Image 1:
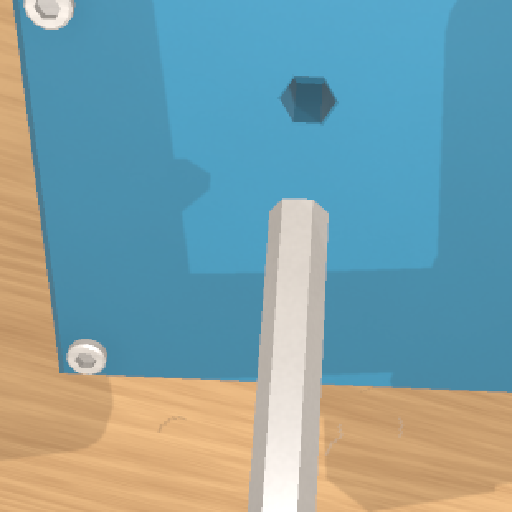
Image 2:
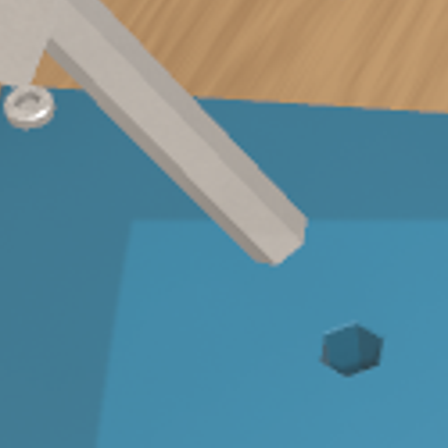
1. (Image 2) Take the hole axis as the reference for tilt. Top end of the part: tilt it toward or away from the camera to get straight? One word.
toward
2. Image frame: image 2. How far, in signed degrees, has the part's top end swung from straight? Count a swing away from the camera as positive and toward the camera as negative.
+8.3°
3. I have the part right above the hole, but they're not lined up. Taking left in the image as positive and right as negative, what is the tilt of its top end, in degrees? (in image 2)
28.1°
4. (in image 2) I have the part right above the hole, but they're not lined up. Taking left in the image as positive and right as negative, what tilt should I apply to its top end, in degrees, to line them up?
-28.1°
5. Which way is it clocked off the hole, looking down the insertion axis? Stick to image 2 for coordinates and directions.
Counterclockwise
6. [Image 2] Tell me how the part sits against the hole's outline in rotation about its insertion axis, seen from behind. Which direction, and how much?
Counterclockwise, 3.3 degrees
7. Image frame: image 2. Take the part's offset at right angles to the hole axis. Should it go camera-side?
Yes.
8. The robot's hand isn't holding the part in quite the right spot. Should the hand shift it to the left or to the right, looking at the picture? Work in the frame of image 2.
It should shift it to the right.
